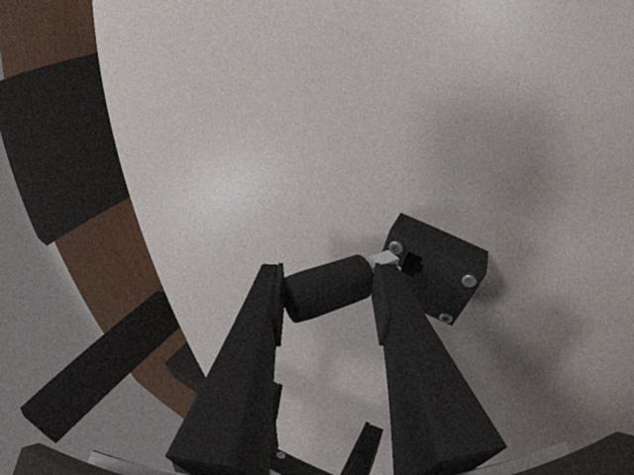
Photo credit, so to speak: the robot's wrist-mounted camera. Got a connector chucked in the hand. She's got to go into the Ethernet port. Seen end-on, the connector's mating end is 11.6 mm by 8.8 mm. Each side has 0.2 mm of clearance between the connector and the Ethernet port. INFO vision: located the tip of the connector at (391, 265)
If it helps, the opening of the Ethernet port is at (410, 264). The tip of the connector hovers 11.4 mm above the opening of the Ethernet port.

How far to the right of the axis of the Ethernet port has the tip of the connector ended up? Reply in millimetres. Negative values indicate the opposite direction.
-7.2
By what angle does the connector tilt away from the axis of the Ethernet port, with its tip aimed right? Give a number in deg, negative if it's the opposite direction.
32
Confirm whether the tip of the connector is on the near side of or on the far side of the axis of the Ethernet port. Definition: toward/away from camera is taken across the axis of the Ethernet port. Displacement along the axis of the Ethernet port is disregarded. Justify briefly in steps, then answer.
Tip at (391, 265), Ethernet port at (410, 264)
Gap along the axis ≈ 11.4 mm
Pushed straight in, it lands at (399, 251)
Its miss has a component of 6.8 px to the near side
Scale that way ≈ 1.85 px/mm
Offset = 6.8 / 1.85 = 3.7 mm
So: Near side
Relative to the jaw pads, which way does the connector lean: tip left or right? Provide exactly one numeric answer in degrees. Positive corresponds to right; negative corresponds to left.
60
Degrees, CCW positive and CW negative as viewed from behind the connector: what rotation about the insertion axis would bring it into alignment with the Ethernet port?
-9°
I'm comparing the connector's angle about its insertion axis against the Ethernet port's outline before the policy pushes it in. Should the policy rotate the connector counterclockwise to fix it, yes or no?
No.
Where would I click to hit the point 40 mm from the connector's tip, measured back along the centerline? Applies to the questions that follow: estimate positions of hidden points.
(303, 296)
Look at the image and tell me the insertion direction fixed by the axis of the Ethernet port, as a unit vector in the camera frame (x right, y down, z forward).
[0.47, -0.48, 0.74]
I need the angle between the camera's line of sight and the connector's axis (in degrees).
52°
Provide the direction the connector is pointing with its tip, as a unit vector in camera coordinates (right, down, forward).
[0.87, -0.22, 0.45]
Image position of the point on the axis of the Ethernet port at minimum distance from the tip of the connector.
(403, 279)
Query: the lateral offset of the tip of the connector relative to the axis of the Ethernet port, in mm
8.1 mm
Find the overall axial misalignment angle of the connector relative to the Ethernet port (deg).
32°
